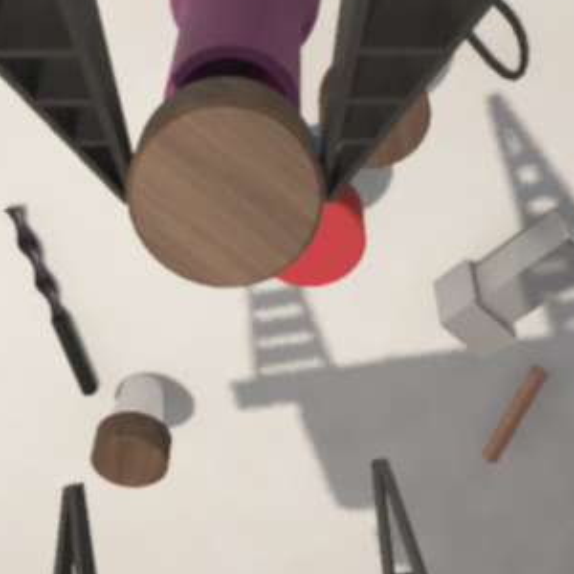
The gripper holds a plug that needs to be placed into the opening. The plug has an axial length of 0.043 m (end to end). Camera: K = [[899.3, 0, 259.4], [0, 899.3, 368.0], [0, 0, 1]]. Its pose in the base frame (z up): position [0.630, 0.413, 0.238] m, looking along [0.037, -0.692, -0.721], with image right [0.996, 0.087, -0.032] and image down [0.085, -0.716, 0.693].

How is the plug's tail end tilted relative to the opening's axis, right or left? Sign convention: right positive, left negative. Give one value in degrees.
1
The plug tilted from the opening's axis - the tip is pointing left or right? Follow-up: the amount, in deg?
Left, 1 degree
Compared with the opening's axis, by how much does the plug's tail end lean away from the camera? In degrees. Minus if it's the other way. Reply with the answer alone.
-13
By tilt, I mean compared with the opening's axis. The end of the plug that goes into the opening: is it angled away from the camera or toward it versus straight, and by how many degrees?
Away from the camera, 13°
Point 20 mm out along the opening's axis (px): (226, 165)
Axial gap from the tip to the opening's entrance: 5 mm
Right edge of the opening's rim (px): (288, 120)
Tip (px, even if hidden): (230, 124)
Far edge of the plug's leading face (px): (225, 165)
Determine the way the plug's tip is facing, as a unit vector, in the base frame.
[-0.02, -0.23, -0.97]
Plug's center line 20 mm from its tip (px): (228, 156)
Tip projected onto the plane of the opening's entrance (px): (231, 112)
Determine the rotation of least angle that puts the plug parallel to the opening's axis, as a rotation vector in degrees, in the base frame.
[13, -1, 0]
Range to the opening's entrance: 18.9 cm
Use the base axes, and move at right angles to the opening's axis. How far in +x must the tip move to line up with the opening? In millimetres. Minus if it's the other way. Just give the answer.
0
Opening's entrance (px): (231, 112)
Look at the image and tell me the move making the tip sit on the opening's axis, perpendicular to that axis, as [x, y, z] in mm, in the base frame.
[0.1, -0.1, 0.0]
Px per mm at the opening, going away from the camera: 4.5
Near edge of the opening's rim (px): (238, 58)
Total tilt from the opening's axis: 13 degrees
